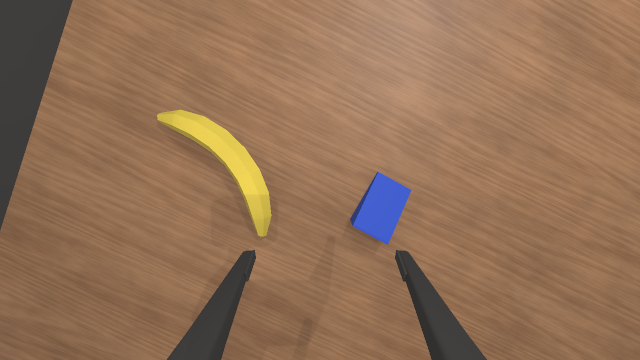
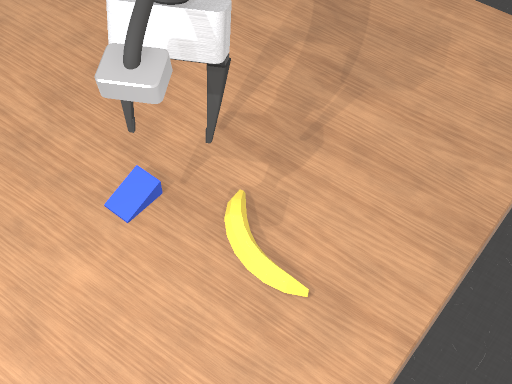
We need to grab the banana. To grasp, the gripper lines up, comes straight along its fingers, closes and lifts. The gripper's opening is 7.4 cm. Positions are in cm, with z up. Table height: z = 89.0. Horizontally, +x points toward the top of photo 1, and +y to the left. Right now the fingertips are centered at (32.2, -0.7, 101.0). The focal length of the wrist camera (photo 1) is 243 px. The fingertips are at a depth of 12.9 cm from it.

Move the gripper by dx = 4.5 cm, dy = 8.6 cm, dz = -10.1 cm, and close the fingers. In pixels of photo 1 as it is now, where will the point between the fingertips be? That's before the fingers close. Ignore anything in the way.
(232, 159)

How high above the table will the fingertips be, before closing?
1.9 cm

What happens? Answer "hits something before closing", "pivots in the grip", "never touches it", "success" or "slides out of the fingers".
slides out of the fingers

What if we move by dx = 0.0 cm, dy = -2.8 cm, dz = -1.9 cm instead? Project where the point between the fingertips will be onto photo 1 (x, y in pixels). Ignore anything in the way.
(372, 240)

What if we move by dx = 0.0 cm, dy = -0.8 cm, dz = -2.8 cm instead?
(336, 235)

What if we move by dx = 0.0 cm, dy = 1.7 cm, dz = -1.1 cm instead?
(295, 245)

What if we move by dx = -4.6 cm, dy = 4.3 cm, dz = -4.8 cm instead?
(267, 283)

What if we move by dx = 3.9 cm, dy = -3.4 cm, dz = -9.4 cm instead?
(363, 166)

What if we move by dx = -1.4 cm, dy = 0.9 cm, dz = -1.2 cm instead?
(308, 267)

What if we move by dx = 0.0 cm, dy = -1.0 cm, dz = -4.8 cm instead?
(338, 224)
